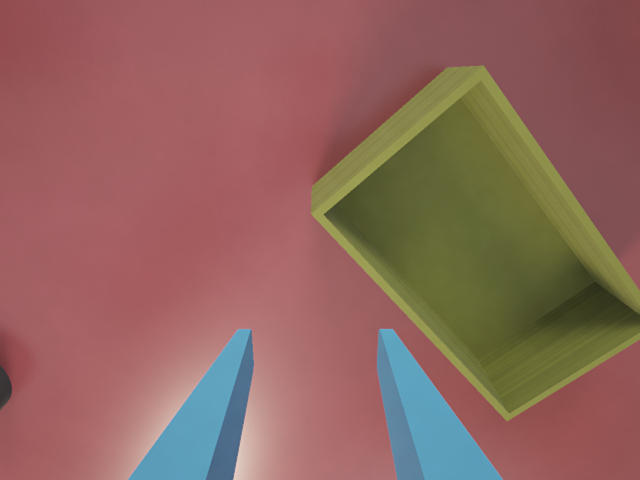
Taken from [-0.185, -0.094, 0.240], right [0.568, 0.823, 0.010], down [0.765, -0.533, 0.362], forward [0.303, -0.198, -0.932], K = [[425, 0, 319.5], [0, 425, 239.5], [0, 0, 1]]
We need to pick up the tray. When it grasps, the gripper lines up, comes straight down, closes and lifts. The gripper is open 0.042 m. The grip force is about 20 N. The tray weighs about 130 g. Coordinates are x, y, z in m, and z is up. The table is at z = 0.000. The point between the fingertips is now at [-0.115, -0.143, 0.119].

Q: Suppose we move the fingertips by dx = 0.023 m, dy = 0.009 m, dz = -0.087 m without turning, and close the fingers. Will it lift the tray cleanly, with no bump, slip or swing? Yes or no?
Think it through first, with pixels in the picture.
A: Open fingertips: [314, 271] and [392, 271]
Their height above the table: 0.033 m
Way in: a finger hits the tray at [397, 294].
Answer: No
